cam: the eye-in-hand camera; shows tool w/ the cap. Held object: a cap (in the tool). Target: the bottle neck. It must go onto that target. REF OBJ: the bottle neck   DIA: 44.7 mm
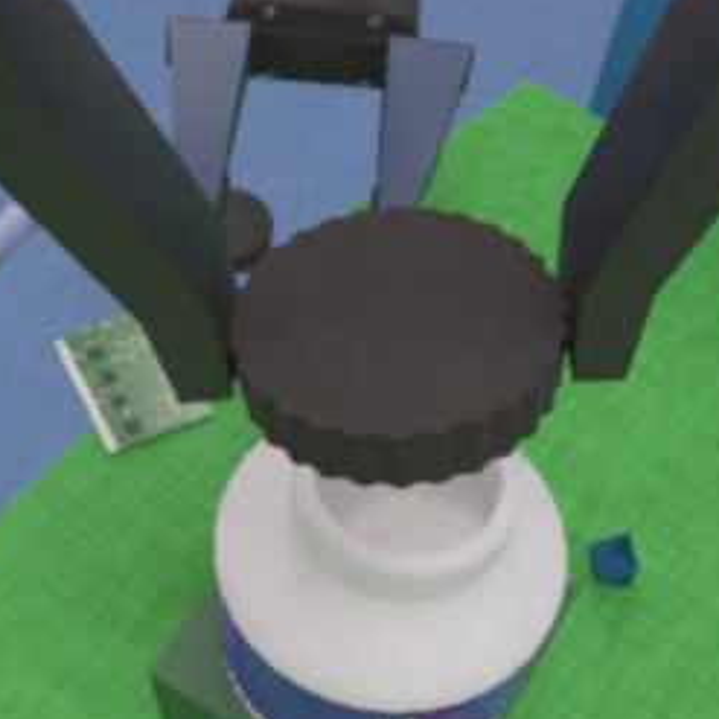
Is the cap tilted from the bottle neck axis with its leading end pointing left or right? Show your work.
Leading end at [400, 361]
10 mm back along its center line: [397, 315]
If it were straight, that would be at [408, 318]
The difference has a component of 11.6 px left
At about 6.75 px/mm, that's 11.6 / 6.75 = 1.7 mm
Its tail end leans asin(1.7 / 10) = 10° that way, so its leading end points right
Answer: Right
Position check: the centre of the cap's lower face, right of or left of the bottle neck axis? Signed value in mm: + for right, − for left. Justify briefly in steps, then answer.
Leading end at [400, 361], bottle neck at [409, 471]
Gap along the axis ≈ 38.9 mm
Pushed straight on, it lands at [375, 494]
Its miss has a component of 28.6 px left
Scale that way ≈ 5.3 px/mm
Offset = 28.6 / 5.3 = 5.4 mm
Answer: -5.4
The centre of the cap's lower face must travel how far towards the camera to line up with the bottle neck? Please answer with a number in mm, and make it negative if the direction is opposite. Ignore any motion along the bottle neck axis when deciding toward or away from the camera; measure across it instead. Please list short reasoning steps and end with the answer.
Leading end at [400, 361], bottle neck at [409, 471]
Gap along the axis ≈ 38.9 mm
Pushed straight on, it lands at [375, 494]
Its miss has a component of 29.7 px towards the camera
Scale that way ≈ 4.36 px/mm
Offset = 29.7 / 4.36 = 6.8 mm
Answer: -6.8
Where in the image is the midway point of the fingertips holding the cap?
[399, 338]
